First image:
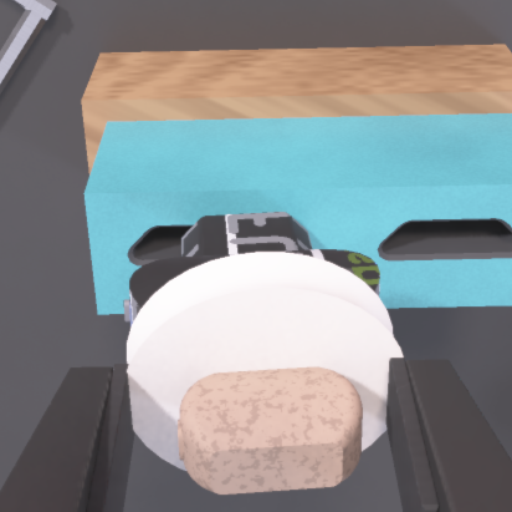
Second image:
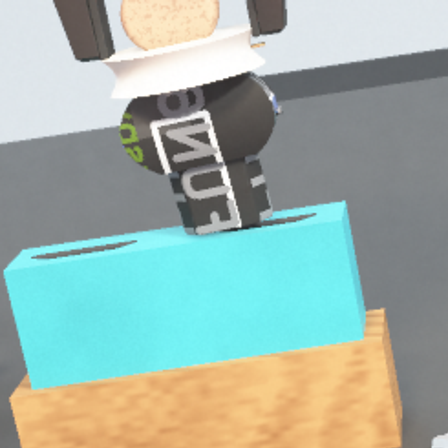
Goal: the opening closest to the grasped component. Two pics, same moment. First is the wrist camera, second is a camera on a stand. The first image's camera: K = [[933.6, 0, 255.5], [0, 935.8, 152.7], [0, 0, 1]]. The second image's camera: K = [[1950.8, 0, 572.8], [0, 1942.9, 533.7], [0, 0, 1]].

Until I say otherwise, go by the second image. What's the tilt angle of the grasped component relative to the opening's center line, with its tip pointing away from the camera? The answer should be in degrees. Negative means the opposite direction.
1

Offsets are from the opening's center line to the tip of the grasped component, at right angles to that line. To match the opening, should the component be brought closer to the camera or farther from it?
Farther

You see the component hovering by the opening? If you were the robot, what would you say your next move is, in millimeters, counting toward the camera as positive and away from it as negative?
-5.0 mm

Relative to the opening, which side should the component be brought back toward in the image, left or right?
Right

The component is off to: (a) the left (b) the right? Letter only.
a

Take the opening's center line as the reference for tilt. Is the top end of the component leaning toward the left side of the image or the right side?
Left side

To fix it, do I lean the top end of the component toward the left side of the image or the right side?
Right side

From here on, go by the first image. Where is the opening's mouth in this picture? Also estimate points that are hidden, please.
(201, 245)

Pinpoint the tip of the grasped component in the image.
(244, 223)

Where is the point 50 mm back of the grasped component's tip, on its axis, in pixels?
(263, 367)

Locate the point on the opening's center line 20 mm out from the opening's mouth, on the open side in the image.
(196, 297)

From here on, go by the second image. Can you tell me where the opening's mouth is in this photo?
(263, 223)

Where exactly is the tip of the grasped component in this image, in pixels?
(229, 227)

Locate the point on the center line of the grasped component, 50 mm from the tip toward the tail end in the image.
(184, 63)

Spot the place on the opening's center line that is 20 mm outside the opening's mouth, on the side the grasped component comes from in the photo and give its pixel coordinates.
(251, 159)

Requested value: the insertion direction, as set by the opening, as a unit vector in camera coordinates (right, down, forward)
[0.14, 0.93, 0.35]

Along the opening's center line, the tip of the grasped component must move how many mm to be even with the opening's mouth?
1.6 mm

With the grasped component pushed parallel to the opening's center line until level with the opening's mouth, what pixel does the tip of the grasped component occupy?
(230, 232)

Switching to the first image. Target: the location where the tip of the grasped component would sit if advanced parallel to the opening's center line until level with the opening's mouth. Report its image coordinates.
(244, 219)

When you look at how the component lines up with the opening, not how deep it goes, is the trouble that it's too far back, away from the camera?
No
